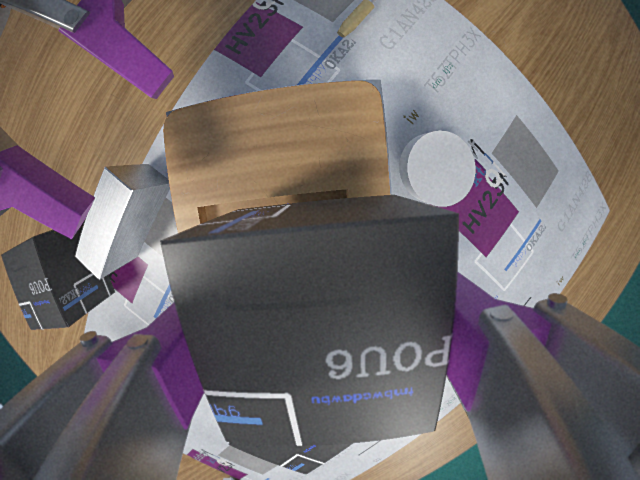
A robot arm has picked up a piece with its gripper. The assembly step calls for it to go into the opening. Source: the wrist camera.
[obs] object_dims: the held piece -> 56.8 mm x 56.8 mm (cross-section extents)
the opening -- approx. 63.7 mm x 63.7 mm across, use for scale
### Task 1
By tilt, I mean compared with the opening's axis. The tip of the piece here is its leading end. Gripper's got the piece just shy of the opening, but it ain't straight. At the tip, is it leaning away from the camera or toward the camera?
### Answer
Away
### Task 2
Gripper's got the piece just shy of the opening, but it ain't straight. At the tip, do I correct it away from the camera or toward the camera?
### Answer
Toward
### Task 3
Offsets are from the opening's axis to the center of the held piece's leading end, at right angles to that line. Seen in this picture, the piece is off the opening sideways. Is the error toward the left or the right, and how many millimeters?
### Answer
Toward the right, 17.3 mm
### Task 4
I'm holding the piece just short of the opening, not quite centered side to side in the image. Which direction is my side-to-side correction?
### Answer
Leftward.
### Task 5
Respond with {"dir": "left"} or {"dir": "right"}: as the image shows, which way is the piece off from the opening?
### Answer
{"dir": "right"}
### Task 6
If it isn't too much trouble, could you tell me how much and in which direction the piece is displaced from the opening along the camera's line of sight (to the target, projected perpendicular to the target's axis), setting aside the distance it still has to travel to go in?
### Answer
6.9 mm toward the camera
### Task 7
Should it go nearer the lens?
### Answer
No
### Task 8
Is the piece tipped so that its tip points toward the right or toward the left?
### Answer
Its tip points toward the right.
